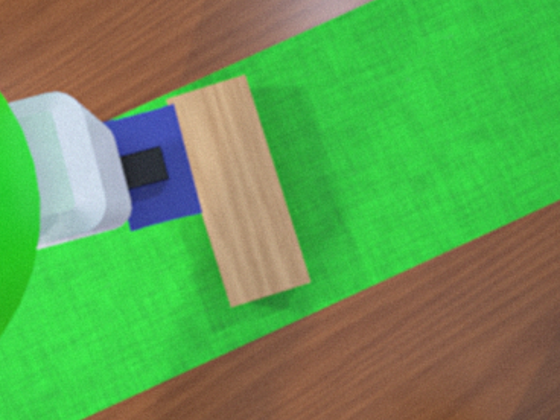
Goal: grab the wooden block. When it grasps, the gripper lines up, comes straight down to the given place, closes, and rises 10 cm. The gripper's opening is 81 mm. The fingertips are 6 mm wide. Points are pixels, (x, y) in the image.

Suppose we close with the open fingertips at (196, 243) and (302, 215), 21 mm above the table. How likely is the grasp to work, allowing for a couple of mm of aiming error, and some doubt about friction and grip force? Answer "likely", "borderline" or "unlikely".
likely
